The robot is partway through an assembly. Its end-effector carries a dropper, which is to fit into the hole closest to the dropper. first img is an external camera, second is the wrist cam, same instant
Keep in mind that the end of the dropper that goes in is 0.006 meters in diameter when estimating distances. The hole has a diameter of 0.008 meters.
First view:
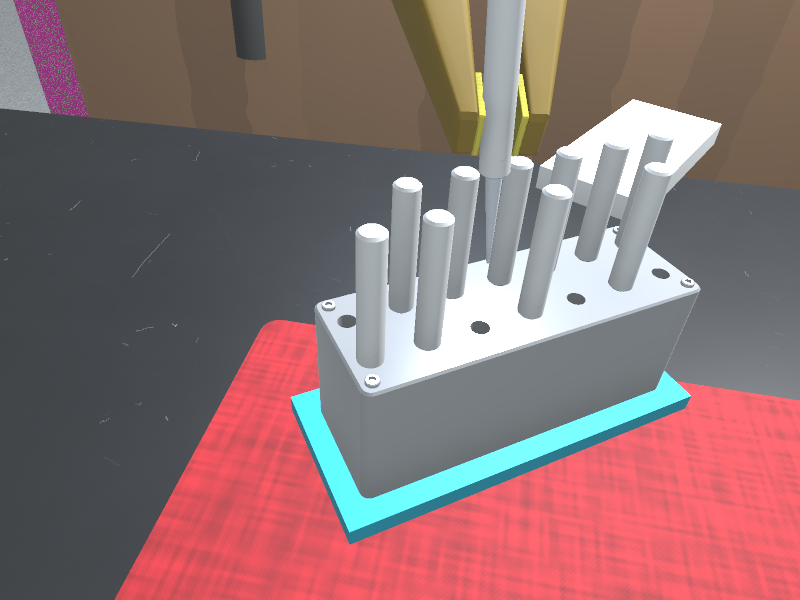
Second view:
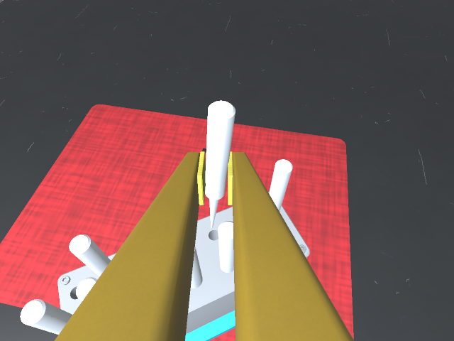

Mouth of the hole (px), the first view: (480, 327)
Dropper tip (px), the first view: (487, 262)
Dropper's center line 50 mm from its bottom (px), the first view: (496, 141)
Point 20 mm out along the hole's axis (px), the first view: (486, 287)
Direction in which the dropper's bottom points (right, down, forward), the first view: [0.04, 0.74, 0.67]
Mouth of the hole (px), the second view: (214, 235)
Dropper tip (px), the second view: (211, 227)
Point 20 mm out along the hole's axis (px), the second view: (213, 222)
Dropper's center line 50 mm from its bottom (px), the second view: (215, 179)
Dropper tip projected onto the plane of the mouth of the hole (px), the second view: (213, 243)
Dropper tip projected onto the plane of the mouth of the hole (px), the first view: (479, 316)

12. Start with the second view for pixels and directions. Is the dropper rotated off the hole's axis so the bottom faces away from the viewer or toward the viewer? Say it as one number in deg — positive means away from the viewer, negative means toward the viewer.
-2

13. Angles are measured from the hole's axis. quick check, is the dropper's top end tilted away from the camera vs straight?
yes

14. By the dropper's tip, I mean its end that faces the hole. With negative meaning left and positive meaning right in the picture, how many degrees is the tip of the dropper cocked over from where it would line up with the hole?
-5°

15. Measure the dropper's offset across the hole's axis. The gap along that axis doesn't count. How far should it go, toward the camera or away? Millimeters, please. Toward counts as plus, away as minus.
-6.5 mm

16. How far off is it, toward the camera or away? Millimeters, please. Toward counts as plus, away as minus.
+6.5 mm
